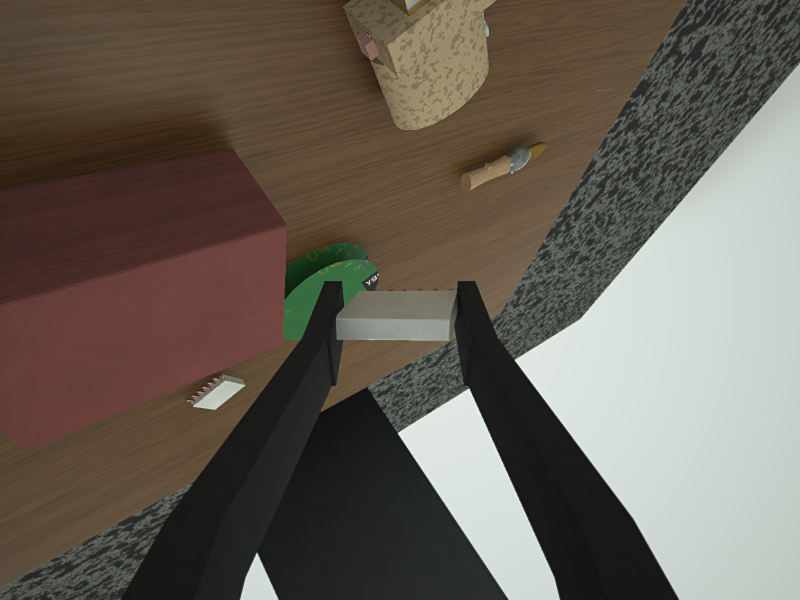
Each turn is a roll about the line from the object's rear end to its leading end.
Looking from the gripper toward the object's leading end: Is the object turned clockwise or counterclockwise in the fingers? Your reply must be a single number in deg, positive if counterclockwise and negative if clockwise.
+4
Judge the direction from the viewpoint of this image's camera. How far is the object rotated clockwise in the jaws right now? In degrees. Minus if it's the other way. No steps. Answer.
-4
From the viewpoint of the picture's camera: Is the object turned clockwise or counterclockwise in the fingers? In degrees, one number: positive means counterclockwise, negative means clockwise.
+4
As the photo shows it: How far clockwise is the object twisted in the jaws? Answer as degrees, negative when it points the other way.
-4
